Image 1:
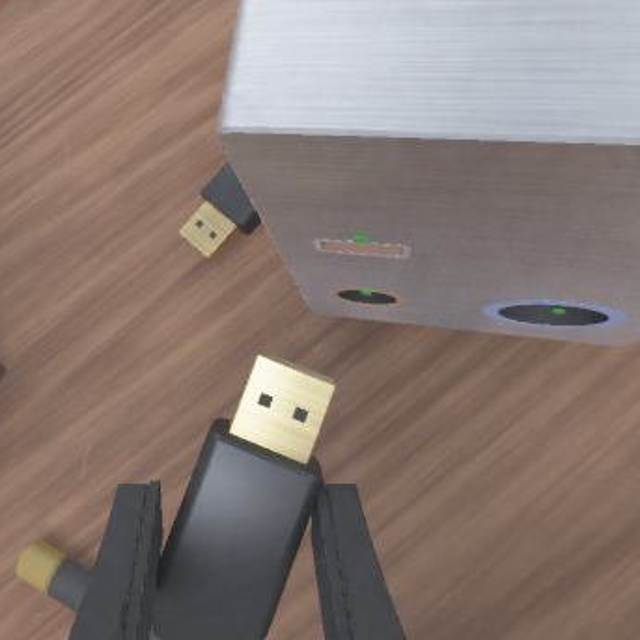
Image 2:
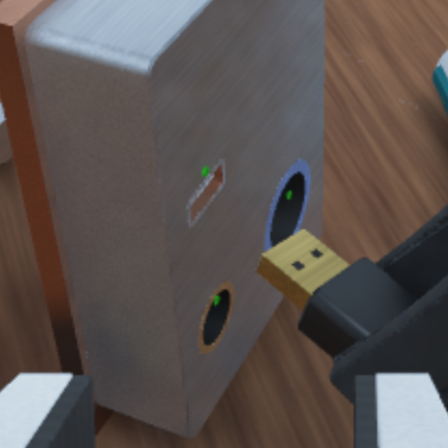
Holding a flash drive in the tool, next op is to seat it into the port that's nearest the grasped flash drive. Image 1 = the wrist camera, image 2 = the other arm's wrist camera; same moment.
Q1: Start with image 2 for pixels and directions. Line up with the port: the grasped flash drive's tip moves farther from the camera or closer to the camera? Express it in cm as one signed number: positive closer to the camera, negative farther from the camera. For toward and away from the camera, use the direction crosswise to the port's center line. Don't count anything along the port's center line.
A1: -0.55
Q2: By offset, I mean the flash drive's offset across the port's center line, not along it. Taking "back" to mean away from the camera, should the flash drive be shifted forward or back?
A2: back
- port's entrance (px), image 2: (206, 192)
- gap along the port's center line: 1.87 cm
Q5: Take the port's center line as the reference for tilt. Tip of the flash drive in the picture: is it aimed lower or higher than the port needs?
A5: higher
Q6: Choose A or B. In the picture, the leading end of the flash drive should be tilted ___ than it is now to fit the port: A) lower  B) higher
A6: A
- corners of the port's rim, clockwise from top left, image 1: (319, 240), (403, 247), (402, 256), (322, 250)
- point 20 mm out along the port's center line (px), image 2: (305, 223)
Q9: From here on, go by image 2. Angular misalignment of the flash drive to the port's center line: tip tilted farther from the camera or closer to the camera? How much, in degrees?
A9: farther, 2°
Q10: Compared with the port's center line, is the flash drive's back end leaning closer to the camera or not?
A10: yes
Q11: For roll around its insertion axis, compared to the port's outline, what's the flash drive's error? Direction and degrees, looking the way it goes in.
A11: Clockwise 13°
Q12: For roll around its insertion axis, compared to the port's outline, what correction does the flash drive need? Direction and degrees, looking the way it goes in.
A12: Counterclockwise 13°
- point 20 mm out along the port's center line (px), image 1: (350, 383)
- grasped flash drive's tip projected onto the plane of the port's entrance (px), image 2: (185, 219)
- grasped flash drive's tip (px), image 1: (296, 366)
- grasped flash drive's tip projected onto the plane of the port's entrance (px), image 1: (309, 244)
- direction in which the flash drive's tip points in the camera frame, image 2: [-0.76, -0.57, 0.32]
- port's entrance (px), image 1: (361, 248)
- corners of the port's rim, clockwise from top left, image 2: (221, 162), (222, 182), (191, 223), (189, 203)
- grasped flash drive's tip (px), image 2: (279, 249)
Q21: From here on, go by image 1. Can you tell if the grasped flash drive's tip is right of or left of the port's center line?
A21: left
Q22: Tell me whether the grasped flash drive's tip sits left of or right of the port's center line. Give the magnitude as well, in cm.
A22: left, 0.79 cm
